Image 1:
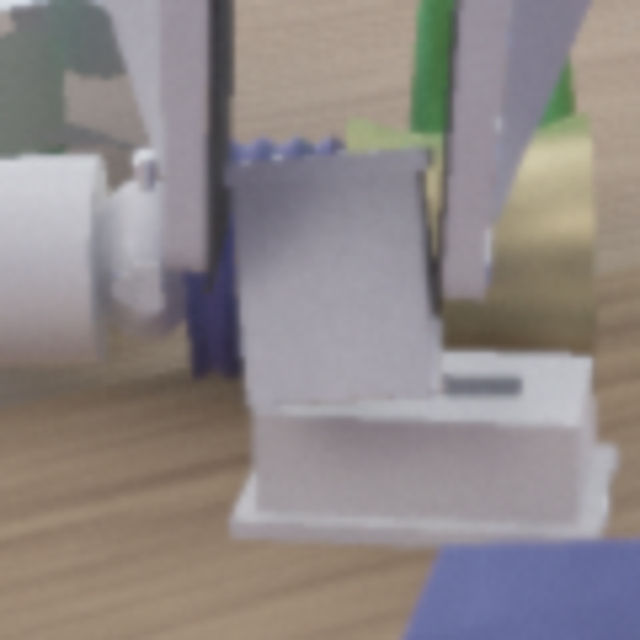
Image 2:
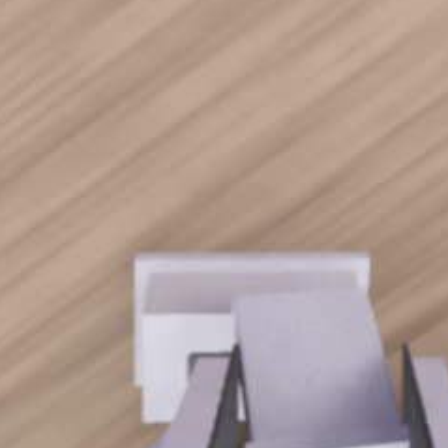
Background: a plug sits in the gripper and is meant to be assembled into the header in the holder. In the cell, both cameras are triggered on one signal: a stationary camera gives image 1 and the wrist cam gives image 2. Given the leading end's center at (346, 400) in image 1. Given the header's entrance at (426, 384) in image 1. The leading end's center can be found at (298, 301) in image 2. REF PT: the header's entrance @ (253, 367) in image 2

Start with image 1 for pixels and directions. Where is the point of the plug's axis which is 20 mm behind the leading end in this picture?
(327, 173)

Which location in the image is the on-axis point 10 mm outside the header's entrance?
(424, 281)

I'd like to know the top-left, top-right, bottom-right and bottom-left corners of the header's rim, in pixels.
(335, 370), (525, 377), (519, 398), (326, 391)

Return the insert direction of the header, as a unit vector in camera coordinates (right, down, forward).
[0.03, 0.97, 0.26]

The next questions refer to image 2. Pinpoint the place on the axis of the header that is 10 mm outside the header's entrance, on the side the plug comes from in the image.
(255, 421)

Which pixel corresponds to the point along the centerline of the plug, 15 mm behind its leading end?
(319, 408)

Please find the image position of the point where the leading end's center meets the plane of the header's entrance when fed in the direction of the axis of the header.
(296, 286)

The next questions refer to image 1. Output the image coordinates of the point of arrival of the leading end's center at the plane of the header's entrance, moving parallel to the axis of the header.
(347, 434)

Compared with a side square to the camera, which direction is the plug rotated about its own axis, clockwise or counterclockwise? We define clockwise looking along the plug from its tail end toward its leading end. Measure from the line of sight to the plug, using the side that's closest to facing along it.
clockwise

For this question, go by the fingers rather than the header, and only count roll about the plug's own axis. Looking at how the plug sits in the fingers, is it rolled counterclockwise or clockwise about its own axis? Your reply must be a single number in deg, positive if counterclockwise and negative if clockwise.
-6

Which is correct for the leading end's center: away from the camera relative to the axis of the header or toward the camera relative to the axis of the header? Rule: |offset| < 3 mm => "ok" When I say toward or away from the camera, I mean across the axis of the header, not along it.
toward

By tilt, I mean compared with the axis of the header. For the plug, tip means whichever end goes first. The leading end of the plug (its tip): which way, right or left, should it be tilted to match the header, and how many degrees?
Left, 4°

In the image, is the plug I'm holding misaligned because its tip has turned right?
Yes

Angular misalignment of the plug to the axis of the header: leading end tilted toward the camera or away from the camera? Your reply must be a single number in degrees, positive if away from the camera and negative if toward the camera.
-17

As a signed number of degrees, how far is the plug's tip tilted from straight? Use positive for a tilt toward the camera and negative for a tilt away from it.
+17°

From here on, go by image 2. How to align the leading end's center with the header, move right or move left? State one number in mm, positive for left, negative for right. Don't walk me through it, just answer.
6.6

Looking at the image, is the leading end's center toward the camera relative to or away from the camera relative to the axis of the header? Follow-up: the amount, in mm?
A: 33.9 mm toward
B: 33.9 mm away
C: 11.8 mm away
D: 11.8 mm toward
D

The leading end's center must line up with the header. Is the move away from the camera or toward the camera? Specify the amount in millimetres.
away, 11.8 mm
